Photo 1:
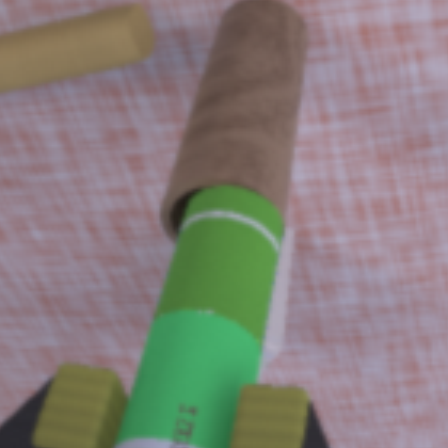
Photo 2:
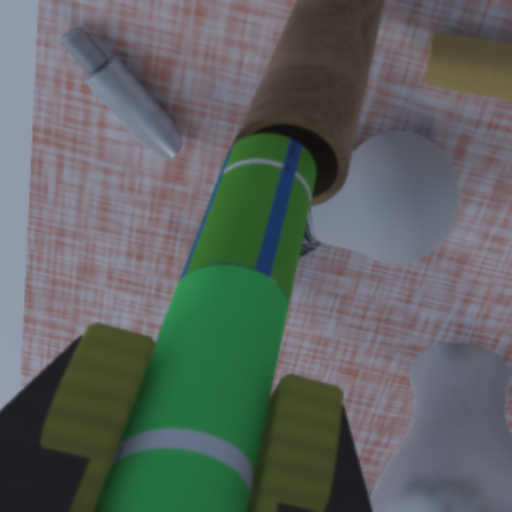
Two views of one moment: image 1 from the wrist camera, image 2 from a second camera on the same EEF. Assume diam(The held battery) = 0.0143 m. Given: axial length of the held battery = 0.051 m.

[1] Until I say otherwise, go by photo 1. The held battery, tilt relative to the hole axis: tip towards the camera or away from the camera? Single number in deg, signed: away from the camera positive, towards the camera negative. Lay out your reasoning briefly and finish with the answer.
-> Tip at (235, 220)
30 mm back along its center line: (194, 389)
If it were straight, that would be at (205, 390)
The difference has a component of 1.7 px away from the camera
At about 4.25 px/mm, that's 1.7 / 4.25 = 0.4 mm
Its rear end leans asin(0.4 / 30) = 1° that way, so its tip points towards the camera
=> -1
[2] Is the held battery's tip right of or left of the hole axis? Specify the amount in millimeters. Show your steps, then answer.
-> Tip at (235, 220), hole at (221, 225)
Gap along the axis ≈ 0.4 mm
Pushed straight in, it lands at (236, 218)
Its miss has a component of 13.0 px right
Scale that way ≈ 6.85 px/mm
Offset = 13.0 / 6.85 = 1.9 mm
=> right, 1.9 mm
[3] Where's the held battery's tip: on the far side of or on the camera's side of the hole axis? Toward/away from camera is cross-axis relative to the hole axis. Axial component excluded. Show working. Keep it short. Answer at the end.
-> Photo 1: tip at (235, 220), hole at (221, 225)
Photo 2: tip at (271, 167), hole at (289, 163)
Let g be the gap along the axis, d the offset away from photo 1's camera, and s the offset to the right in photo 1
s ≈ 1.9 mm
In photo 1 it looks -1.1 mm out along the axis: 0.72 g + 0.69 d - 0.01 s = -1.1
In photo 2 it looks 1.2 mm out along the axis: 0.71 g - 0.66 d - 0.25 s = 1.2
Solving: g = 0.5 mm, d = -2.0 mm
=> camera's side
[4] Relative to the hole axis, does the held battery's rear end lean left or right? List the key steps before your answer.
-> Tip at (235, 220)
30 mm back along its center line: (194, 389)
If it were straight, that would be at (205, 390)
The difference has a component of 10.8 px left
At about 8.48 px/mm, that's 10.8 / 8.48 = 1.3 mm
Its rear end leans asin(1.3 / 30) = 2° that way, so its tip points right
=> left
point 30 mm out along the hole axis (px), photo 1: (188, 393)
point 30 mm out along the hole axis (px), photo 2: (228, 350)
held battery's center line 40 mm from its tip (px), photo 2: (187, 455)
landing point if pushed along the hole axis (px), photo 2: (271, 165)
